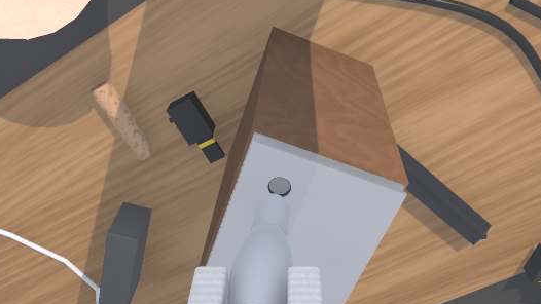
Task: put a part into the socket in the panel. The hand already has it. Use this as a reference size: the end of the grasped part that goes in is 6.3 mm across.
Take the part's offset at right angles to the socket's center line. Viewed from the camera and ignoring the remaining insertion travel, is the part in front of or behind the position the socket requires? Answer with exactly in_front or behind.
in_front
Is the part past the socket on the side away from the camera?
No
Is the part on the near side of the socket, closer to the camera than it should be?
Yes
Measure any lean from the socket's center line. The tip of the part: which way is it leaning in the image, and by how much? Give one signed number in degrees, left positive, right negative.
-2°
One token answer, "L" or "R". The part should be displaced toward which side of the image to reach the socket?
R
